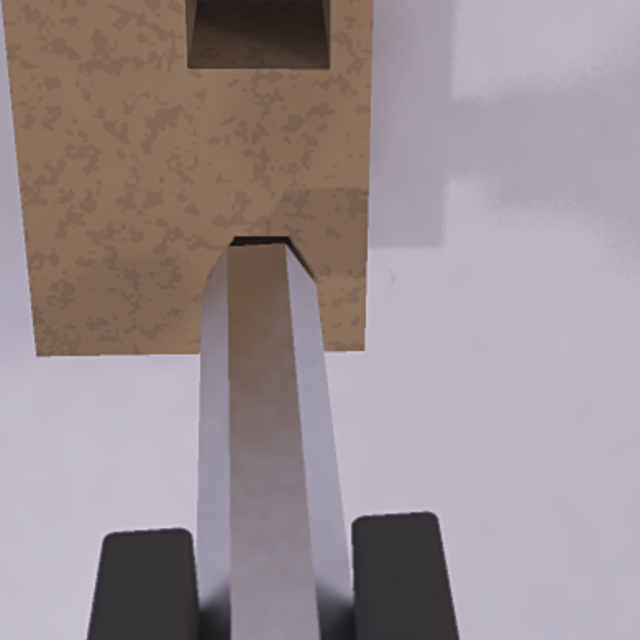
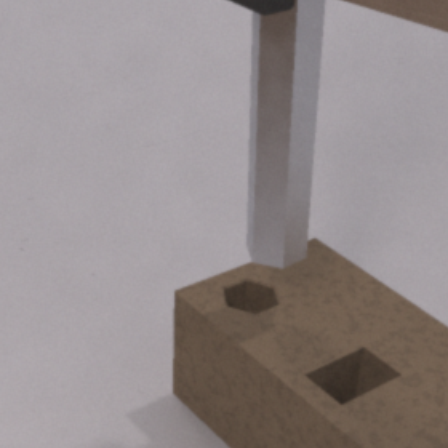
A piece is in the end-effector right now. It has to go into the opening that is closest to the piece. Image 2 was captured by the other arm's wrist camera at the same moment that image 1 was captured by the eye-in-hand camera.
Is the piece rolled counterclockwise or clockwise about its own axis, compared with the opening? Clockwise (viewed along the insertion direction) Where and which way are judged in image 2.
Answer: counterclockwise
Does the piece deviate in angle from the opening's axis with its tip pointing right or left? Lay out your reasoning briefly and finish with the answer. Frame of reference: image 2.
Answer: Tip at [276, 251]
50 mm back along its center line: [284, 76]
If it were straight, that would be at [293, 77]
The difference has a component of 8.8 px left
At about 4.06 px/mm, that's 8.8 / 4.06 = 2.2 mm
Its back end leans asin(2.2 / 50) = 3° that way, so its tip points right
=> right
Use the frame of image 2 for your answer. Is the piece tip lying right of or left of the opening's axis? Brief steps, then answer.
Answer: Tip at [276, 251], opening at [251, 295]
Gap along the axis ≈ 20.0 mm
Pushed straight in, it lands at [270, 309]
Its miss has a component of 20.4 px right
Scale that way ≈ 3.34 px/mm
Offset = 20.4 / 3.34 = 6.1 mm
=> right
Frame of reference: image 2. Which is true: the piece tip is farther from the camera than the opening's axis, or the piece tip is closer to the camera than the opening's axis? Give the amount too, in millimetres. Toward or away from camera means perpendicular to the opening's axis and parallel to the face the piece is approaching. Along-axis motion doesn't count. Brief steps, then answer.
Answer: Image 2: tip at [276, 251], opening at [251, 295]
Image 1: tip at [259, 288], opening at [262, 278]
Let g be the gap along the axis, d the offset away from image 2's camera, and s the offset to the right in image 2
s ≈ 6.1 mm
In image 2 it looks 12.8 mm out along the axis: 0.82 g + 0.57 d - 0.01 s = 12.8
In image 1 it looks -0.5 mm across the axis (right is positive): -0.66 d - 0.76 s = -0.5
Solving: g = 20.0 mm, d = -6.3 mm
=> 6.3 mm closer
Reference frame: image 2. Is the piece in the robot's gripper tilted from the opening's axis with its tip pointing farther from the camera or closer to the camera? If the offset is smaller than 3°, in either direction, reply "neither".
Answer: neither
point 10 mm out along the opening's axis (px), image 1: [262, 306]
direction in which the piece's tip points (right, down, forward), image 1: [-0.13, -0.48, 0.87]
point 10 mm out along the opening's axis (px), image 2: [253, 267]
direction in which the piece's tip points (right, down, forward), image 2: [-0.01, 0.76, 0.65]
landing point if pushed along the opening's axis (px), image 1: [259, 232]
